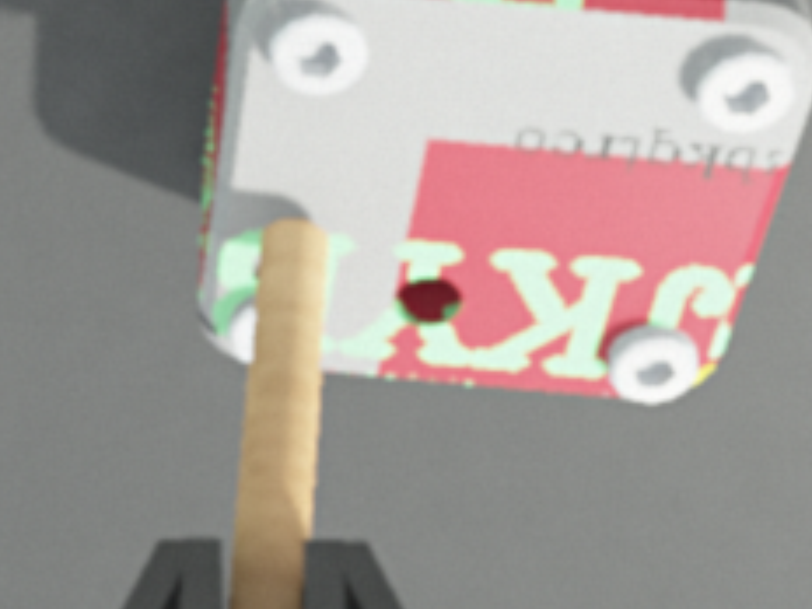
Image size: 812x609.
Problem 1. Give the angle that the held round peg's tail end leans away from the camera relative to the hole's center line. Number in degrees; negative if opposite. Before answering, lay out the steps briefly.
Tip at [295, 232]
20 mm back along its center line: [275, 481]
If it were straight, that would be at [299, 428]
The difference has a component of 62.2 px away from the camera
At about 10.61 px/mm, that's 62.2 / 10.61 = 5.9 mm
Its tail end leans asin(5.9 / 20) = 17° that way, so its tip points towards the camera
Answer: +17
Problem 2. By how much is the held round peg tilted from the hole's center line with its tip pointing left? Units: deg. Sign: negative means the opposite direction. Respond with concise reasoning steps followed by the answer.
Tip at [295, 232]
20 mm back along its center line: [275, 481]
If it were straight, that would be at [299, 428]
The difference has a component of 29.5 px left
At about 15.17 px/mm, that's 29.5 / 15.17 = 1.9 mm
Its tail end leans asin(1.9 / 20) = 5° that way, so its tip points right
Answer: -5
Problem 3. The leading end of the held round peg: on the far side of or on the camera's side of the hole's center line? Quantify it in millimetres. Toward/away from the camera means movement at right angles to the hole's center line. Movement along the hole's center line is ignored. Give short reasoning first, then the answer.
Tip at [295, 232], hole at [428, 302]
Gap along the axis ≈ 0.7 mm
Pushed straight in, it lands at [295, 225]
Its miss has a component of 83.6 px towards the camera
Scale that way ≈ 10.32 px/mm
Offset = 83.6 / 10.32 = 8.1 mm
Answer: 8.1 mm to the camera's side
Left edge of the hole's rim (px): [392, 304]
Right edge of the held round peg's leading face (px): [321, 232]
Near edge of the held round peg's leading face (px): [293, 217]
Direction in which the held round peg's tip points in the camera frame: [0.12, -0.84, 0.52]
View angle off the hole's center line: 42°
